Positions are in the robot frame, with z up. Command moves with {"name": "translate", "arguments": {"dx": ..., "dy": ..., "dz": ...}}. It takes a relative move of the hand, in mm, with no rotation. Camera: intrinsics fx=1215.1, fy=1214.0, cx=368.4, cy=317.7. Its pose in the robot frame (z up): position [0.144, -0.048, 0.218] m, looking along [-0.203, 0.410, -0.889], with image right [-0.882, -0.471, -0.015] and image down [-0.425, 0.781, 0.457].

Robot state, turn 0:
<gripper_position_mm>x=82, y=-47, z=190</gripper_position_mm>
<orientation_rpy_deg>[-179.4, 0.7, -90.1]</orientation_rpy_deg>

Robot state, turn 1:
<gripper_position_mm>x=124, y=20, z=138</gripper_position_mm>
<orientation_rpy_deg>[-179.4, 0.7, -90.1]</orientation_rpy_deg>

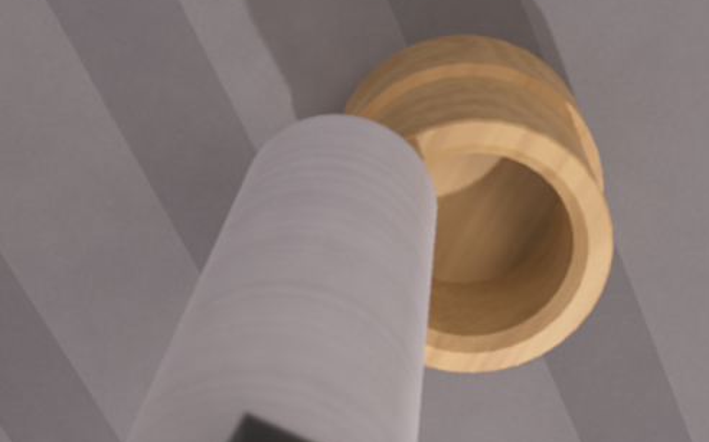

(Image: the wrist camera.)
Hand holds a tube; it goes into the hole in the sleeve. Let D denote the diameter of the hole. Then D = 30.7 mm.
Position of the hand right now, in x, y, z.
x=124, y=20, z=138
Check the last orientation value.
[-179.4, 0.7, -90.1]
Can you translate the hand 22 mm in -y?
{"name": "translate", "arguments": {"dx": 0, "dy": -22, "dz": 0}}
